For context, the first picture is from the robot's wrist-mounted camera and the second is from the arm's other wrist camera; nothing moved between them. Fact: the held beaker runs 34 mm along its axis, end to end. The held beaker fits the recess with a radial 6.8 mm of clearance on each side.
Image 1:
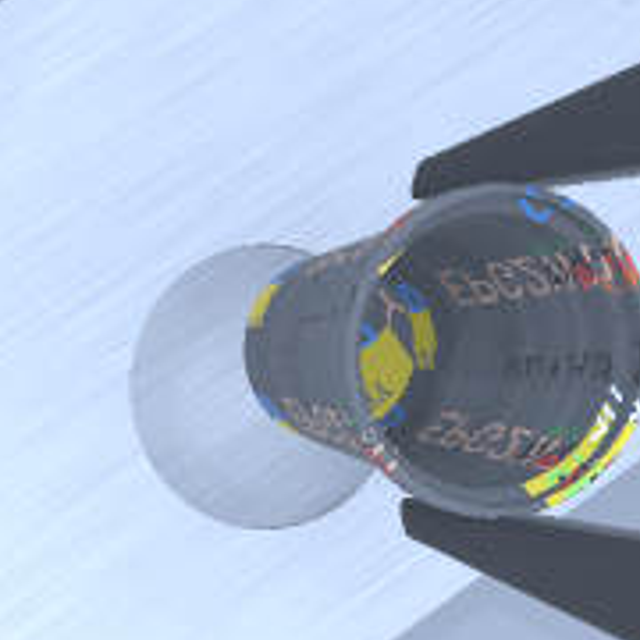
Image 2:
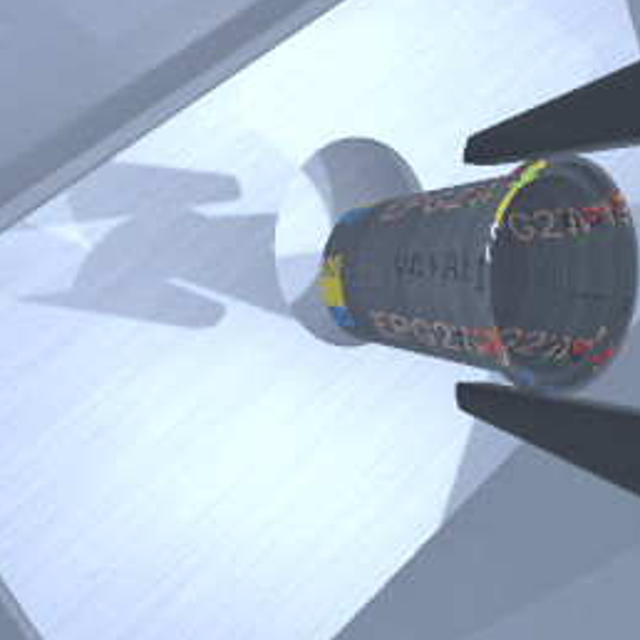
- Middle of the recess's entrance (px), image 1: (267, 387)
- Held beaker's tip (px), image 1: (331, 348)
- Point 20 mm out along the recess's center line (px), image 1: (343, 386)
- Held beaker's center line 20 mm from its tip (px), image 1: (422, 350)
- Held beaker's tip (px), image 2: (373, 272)
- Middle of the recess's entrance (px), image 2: (357, 243)
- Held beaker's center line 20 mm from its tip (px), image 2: (477, 274)
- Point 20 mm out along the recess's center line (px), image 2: (452, 246)
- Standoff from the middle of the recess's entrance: 8.4 mm
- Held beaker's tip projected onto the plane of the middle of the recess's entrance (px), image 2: (336, 269)
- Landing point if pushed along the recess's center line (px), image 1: (300, 350)
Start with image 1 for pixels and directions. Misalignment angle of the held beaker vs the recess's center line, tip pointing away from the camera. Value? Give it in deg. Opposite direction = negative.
-0.2
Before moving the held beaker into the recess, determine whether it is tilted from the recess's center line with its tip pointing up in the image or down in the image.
Up
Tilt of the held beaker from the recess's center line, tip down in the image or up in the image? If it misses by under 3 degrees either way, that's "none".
none
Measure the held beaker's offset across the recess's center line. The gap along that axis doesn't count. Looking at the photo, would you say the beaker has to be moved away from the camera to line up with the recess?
No
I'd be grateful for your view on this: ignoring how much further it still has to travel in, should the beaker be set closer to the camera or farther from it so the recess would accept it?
closer
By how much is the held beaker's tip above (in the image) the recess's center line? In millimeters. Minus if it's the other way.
+4.4
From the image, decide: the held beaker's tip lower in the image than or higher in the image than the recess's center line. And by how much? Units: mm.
4.4 mm higher
